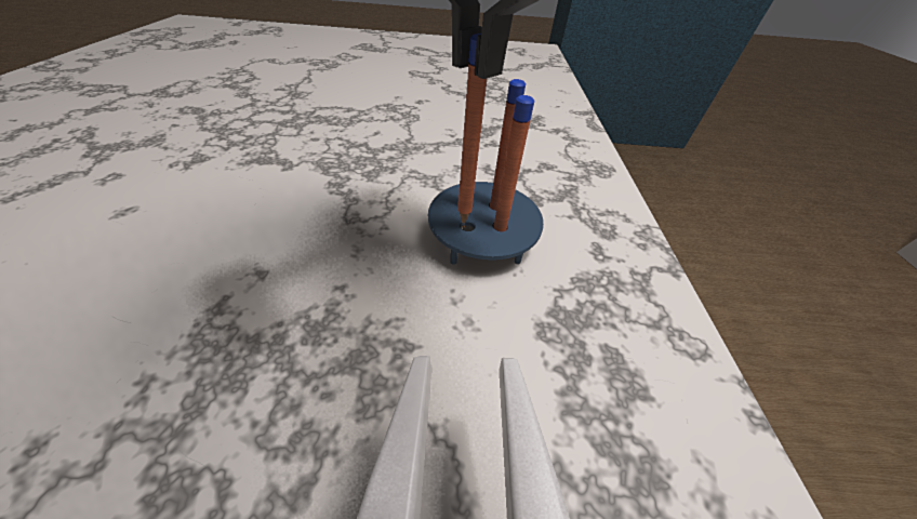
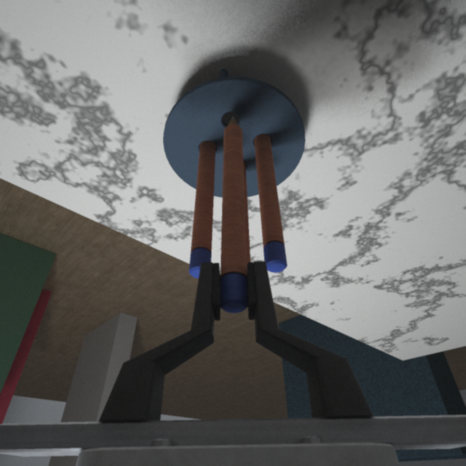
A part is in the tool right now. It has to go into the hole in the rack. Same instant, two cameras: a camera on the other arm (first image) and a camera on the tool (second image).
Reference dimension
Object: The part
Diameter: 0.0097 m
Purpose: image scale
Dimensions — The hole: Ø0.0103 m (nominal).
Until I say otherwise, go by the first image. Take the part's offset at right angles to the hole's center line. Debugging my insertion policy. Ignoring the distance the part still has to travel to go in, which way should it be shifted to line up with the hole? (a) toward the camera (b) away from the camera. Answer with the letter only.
b
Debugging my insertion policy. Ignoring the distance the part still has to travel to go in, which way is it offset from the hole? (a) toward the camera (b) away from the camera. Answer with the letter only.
a
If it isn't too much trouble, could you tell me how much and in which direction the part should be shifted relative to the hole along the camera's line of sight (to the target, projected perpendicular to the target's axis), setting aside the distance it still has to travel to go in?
1.5 mm away from the camera
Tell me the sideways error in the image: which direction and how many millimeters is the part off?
Left, 3.1 mm
